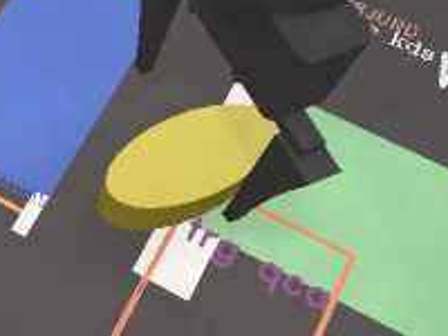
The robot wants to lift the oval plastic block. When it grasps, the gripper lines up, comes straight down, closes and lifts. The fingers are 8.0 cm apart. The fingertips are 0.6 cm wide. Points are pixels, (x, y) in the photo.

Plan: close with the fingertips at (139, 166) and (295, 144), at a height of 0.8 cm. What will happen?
A finger hits the oval plastic block on the way in.
